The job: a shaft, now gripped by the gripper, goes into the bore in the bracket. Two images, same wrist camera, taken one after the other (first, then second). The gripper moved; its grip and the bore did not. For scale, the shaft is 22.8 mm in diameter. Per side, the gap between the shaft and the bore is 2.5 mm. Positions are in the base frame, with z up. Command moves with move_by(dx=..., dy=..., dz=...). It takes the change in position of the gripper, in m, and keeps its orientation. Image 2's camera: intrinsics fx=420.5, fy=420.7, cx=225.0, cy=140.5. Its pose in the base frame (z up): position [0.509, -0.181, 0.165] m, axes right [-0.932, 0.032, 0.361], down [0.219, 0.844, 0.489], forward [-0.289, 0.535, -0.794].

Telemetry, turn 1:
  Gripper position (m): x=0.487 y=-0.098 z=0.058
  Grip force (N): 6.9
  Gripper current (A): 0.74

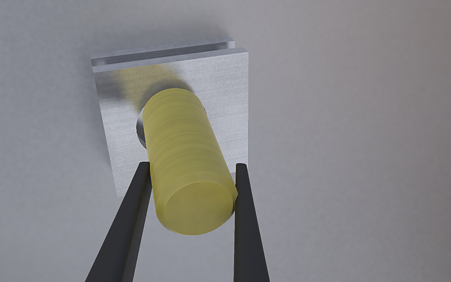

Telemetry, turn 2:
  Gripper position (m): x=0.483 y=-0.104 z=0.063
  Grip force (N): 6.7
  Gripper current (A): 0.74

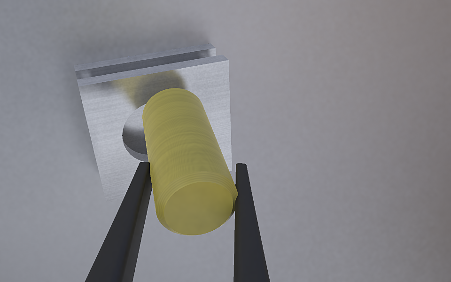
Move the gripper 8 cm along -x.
move_by(dx=-0.080, dy=0.000, dz=0.000)
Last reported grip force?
6.7 N
